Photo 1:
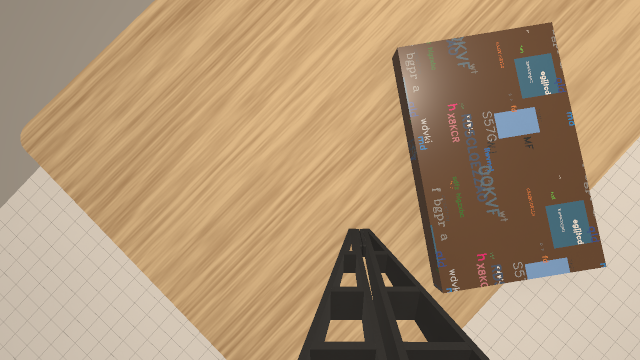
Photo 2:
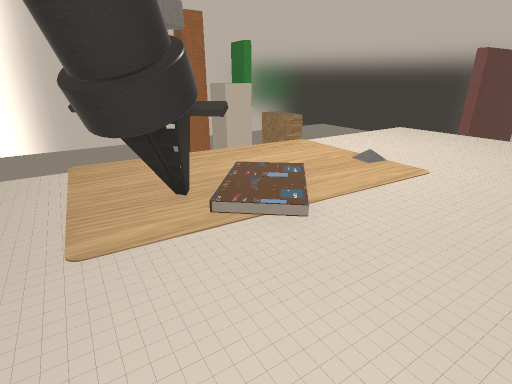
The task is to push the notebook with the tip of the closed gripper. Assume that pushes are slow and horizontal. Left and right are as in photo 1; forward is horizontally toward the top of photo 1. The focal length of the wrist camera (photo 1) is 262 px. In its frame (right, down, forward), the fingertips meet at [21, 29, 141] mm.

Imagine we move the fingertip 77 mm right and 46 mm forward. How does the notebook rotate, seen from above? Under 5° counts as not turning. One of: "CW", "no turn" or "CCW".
no turn

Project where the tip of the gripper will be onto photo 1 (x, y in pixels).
[499, 148]

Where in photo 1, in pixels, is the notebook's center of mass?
[492, 155]
